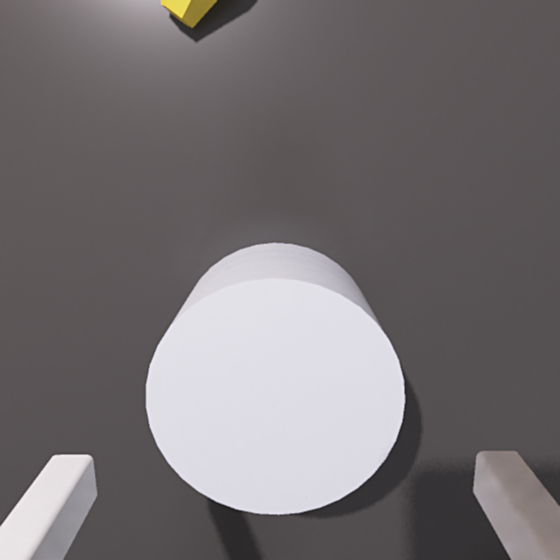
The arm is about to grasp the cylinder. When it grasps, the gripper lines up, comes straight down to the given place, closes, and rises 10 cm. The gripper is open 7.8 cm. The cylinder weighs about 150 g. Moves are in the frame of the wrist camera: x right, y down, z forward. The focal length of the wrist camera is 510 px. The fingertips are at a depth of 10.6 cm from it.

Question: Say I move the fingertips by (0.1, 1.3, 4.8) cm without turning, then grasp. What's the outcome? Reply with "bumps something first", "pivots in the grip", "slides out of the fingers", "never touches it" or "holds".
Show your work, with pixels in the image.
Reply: Open fingertips: (156, 456) and (414, 453)
Their height above the table: 3.0 cm
Way in: clear.
The fingers overlap it by 1.8 cm from their tips.
They meet a corner or a slope.
That's too steep for friction to hold.
Answer: slides out of the fingers
